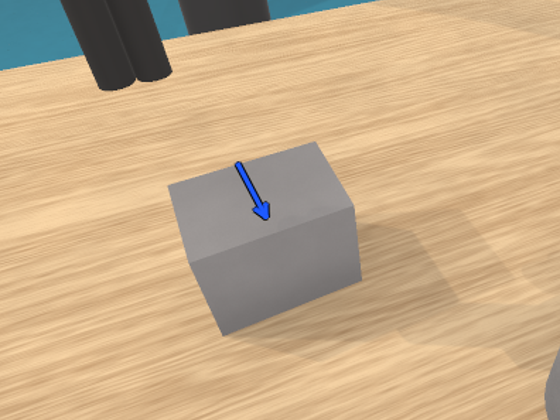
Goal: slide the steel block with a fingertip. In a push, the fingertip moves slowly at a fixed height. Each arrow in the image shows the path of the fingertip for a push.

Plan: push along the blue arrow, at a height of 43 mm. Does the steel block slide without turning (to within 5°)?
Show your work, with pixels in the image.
The push goes from (238, 164) to (265, 216).
In the image, it goes mostly down.
The center of mass is at (270, 235). Projected to the push's height, it's at (265, 217).
The push's line passes through the center of mass.
Pushing down, through the center of mass, slides it with almost no turn.
Answer: Yes
